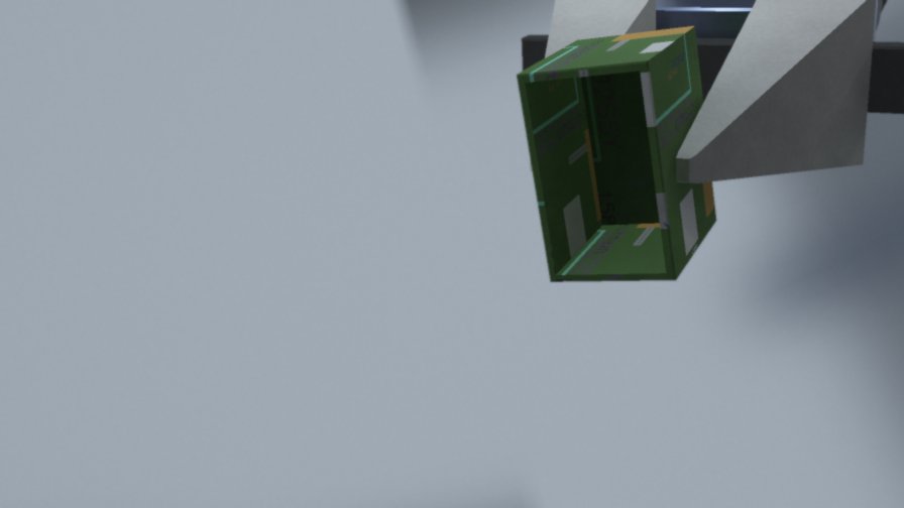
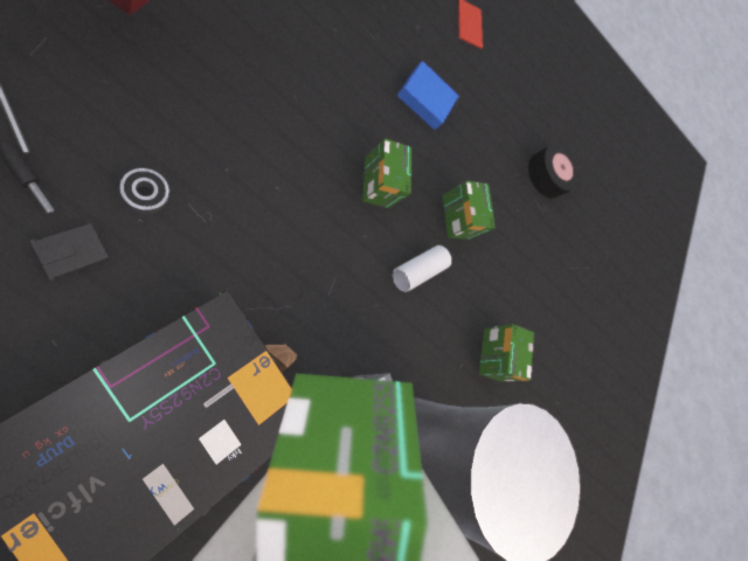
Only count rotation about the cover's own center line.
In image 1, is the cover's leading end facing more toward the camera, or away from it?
Toward
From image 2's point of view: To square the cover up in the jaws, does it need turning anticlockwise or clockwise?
Anticlockwise
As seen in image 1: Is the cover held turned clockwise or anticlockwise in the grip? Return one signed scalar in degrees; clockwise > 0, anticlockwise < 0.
-8
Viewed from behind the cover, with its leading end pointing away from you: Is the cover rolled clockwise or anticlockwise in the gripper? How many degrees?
Clockwise, 8 deg
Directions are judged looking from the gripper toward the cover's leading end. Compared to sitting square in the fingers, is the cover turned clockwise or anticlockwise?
Clockwise
